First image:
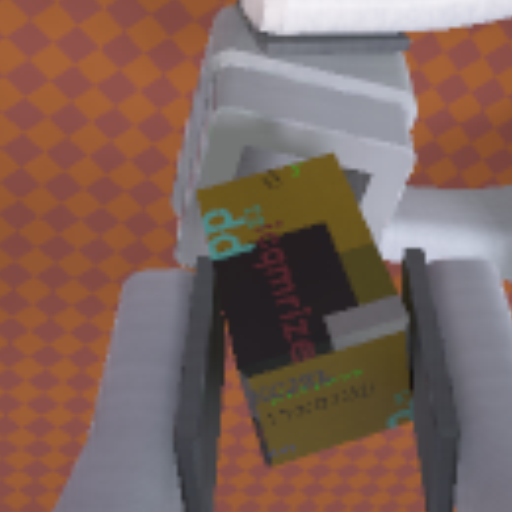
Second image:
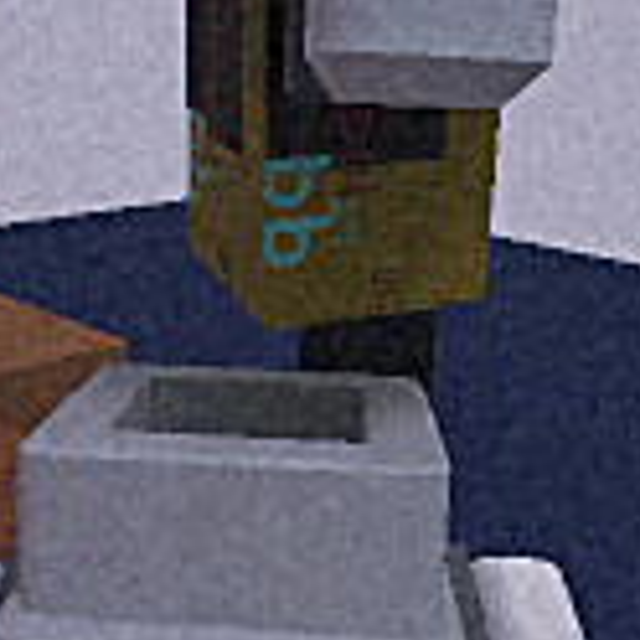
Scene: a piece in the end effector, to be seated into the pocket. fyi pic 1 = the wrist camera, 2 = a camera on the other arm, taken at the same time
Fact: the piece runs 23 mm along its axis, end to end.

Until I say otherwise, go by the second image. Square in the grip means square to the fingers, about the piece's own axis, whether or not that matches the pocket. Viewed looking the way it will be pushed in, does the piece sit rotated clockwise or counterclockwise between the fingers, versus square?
counterclockwise

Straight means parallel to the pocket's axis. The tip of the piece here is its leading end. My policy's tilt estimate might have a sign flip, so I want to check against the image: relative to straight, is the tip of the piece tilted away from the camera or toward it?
The tip is tilted away from the camera.

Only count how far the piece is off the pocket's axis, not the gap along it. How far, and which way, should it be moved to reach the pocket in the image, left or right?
4.8 mm left

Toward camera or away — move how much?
2.9 mm toward the camera.

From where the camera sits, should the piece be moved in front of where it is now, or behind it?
in front

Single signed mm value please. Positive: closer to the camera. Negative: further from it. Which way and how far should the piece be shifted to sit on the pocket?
2.9

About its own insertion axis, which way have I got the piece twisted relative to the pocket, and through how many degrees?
Counterclockwise, through 24.4 degrees.

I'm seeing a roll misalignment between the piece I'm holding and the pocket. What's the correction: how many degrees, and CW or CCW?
24.4° CW

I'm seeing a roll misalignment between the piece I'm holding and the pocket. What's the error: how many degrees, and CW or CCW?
24.4° CCW
